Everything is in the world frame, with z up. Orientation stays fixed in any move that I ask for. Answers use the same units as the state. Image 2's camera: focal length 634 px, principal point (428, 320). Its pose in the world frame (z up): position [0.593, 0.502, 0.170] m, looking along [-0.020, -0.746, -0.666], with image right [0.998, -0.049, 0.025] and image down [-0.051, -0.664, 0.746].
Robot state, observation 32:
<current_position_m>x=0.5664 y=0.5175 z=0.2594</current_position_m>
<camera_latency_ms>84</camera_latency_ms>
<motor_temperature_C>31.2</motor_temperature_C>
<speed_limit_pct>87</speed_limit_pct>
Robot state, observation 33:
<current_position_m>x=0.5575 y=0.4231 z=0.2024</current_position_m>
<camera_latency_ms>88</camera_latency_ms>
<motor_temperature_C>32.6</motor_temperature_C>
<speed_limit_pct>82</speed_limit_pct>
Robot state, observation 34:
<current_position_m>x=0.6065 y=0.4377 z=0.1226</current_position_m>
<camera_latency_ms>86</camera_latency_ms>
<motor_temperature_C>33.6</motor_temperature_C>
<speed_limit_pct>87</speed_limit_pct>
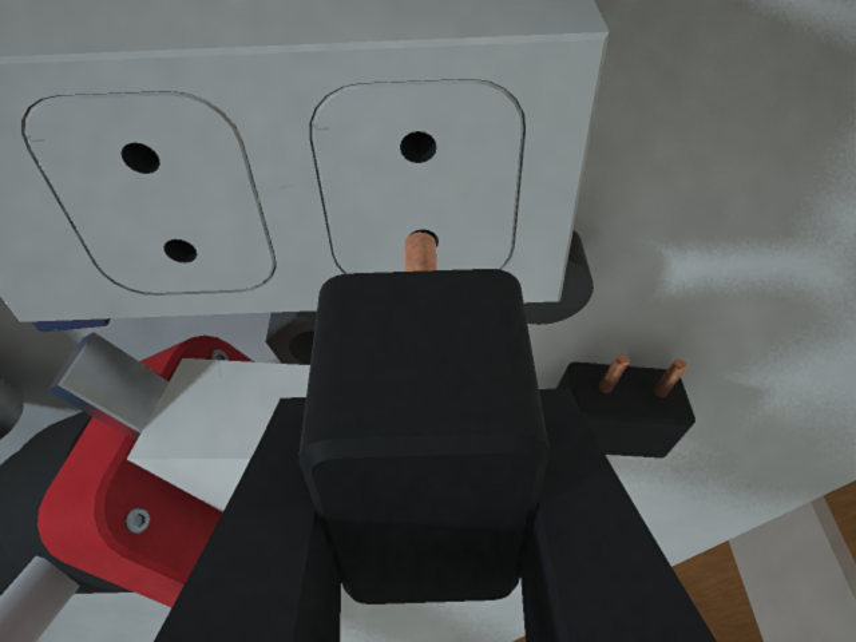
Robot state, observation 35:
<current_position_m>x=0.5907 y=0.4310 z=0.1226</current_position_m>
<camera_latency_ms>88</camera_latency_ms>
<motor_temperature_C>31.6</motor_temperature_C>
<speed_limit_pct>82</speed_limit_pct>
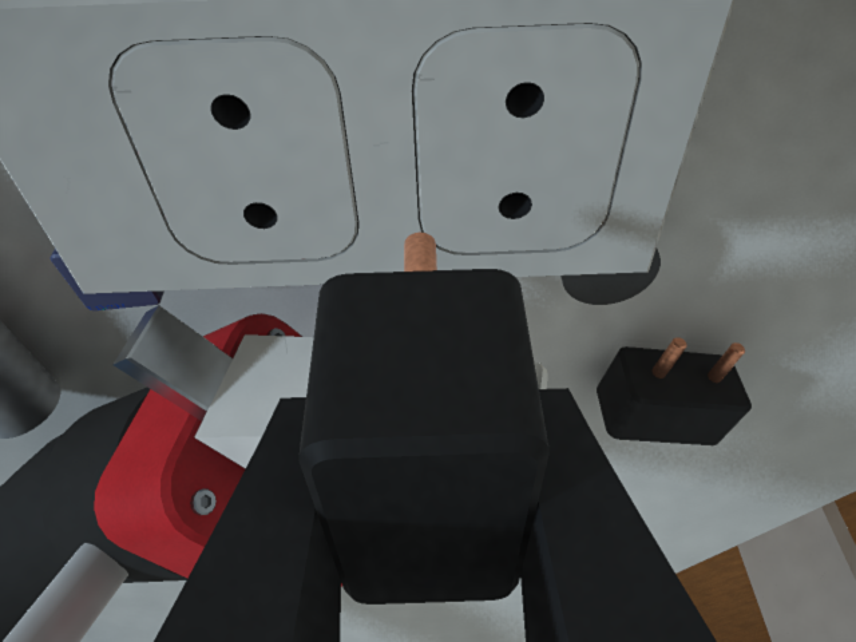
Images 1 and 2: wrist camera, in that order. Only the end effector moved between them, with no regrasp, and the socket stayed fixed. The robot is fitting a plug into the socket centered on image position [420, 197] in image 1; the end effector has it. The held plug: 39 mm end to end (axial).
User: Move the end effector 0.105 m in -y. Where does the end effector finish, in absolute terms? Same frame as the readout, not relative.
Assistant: x=0.5907 y=0.3260 z=0.1226
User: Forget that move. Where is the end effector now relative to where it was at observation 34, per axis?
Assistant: x=-0.0158 y=-0.0067 z=0.0000
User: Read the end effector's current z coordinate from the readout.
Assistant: 0.1226 m
